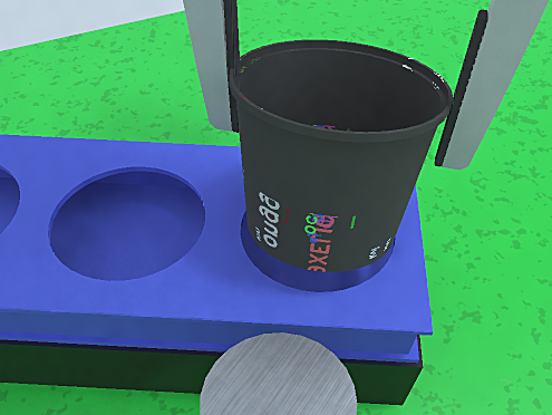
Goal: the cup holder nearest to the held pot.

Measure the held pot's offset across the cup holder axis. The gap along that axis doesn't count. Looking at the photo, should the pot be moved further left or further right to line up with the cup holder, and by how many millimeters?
Further left, 0.9 mm
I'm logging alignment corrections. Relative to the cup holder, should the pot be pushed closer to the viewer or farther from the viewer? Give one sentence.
It should be pushed farther from the viewer.
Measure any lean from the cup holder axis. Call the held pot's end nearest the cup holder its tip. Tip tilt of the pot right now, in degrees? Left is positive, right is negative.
+2°
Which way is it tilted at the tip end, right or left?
left
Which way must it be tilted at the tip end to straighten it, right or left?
right
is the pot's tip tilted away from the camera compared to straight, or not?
no
